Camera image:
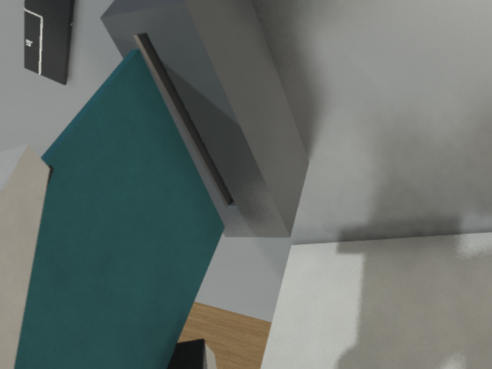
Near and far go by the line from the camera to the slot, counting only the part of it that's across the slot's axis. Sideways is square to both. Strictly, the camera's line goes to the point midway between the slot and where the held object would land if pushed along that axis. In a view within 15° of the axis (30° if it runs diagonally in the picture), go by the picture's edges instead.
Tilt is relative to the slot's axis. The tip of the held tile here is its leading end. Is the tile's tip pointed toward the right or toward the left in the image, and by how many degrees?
Toward the right, 3°
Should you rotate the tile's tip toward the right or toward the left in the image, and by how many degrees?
Toward the left, 3°
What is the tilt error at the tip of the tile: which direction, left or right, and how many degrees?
Right, 3°
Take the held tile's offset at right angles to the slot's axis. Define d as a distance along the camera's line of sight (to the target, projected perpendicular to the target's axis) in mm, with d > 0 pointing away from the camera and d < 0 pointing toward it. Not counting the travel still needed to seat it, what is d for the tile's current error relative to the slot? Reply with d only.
2.9
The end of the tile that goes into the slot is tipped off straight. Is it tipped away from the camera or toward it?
away
